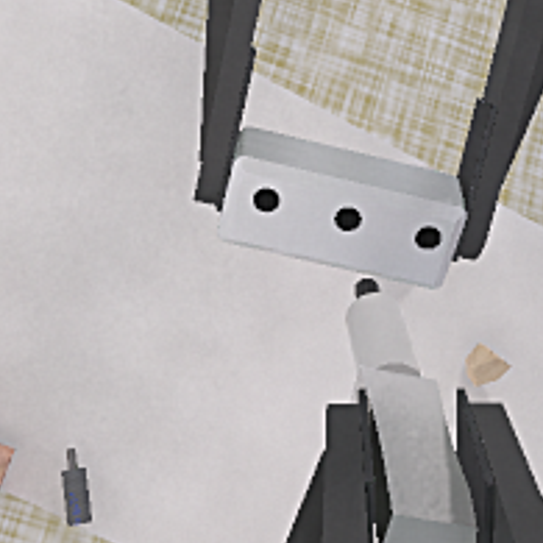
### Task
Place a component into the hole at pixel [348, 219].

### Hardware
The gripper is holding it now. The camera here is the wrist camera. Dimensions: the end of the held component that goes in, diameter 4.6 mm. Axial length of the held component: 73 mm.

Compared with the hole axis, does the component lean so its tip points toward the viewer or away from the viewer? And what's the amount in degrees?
away, 4°

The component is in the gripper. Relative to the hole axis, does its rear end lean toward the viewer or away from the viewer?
toward
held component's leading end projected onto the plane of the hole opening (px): (364, 251)

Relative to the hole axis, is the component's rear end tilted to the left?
no

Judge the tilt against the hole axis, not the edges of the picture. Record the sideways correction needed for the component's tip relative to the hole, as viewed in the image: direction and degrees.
Right, 5°

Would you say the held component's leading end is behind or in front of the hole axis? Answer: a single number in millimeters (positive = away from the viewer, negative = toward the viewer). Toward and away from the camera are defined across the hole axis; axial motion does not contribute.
+7.3

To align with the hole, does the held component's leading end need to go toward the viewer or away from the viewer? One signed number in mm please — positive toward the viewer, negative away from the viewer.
+7.3
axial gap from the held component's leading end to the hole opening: 14.1 mm
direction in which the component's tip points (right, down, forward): [-0.09, -0.38, 0.92]
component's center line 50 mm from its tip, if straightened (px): (376, 463)
